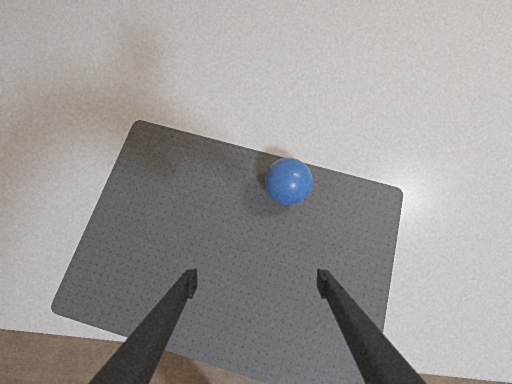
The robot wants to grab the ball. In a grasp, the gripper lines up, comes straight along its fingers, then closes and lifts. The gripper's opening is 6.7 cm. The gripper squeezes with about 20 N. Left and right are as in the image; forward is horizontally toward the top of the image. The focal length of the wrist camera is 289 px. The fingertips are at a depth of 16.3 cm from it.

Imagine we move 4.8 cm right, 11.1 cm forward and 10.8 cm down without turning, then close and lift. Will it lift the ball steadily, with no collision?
No.

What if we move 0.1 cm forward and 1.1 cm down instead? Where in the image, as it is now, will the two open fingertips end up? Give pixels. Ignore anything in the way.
(201, 274) and (312, 274)

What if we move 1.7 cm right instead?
(228, 277) and (347, 277)

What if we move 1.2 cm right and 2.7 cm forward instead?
(221, 228) and (334, 228)

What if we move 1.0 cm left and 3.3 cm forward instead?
(183, 220) and (296, 220)
